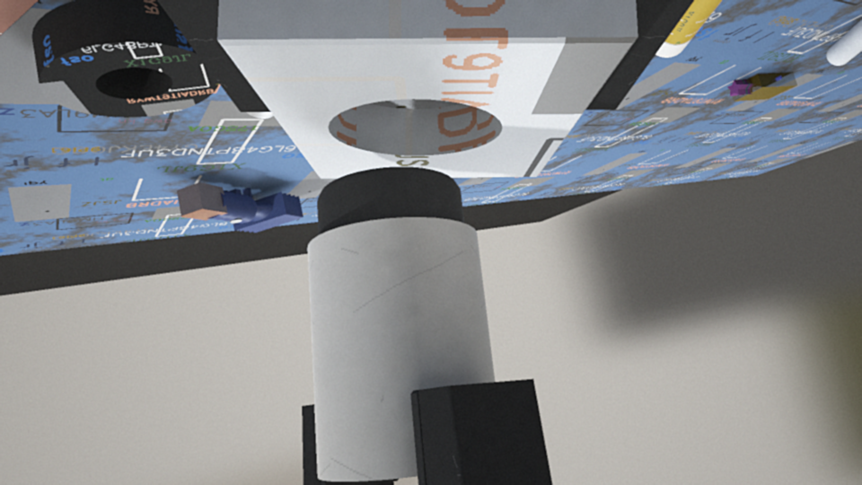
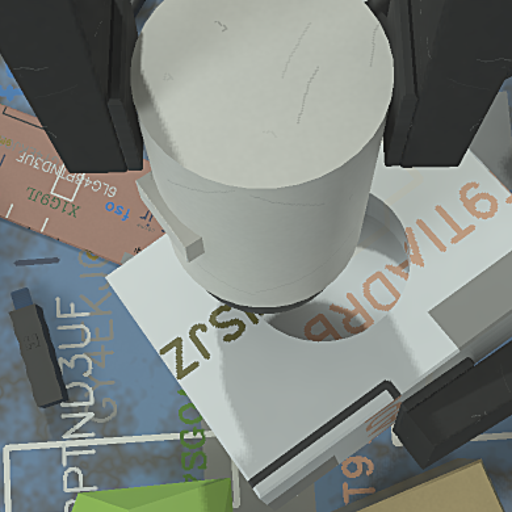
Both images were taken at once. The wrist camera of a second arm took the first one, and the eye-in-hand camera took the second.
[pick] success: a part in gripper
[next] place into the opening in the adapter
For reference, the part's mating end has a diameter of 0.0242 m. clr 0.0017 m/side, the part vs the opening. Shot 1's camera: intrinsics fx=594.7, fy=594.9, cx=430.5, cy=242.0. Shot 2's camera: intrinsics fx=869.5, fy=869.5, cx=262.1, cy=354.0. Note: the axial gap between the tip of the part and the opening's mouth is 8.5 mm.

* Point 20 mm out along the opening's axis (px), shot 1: [416, 255]
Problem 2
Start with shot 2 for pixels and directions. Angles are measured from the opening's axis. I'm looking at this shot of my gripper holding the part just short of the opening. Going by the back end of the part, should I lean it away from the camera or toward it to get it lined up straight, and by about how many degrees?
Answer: Away from the camera, 2°
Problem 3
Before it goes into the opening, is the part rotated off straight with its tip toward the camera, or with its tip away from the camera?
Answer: It's rotated with its tip away from the camera.
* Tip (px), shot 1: [389, 193]
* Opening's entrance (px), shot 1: [415, 131]
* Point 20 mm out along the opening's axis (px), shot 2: [310, 204]
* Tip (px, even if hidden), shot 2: [264, 242]
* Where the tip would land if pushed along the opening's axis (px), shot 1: [389, 144]
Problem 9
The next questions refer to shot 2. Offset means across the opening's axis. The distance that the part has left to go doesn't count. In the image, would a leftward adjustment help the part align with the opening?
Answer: No
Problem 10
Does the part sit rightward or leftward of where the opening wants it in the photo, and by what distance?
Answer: Leftward, 8 mm
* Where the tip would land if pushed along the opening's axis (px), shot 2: [273, 264]
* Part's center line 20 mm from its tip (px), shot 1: [399, 310]
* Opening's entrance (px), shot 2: [323, 260]
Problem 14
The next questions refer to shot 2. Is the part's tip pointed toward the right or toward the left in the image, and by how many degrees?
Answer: Toward the left, 9°
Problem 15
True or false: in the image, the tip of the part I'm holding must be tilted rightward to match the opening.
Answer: True
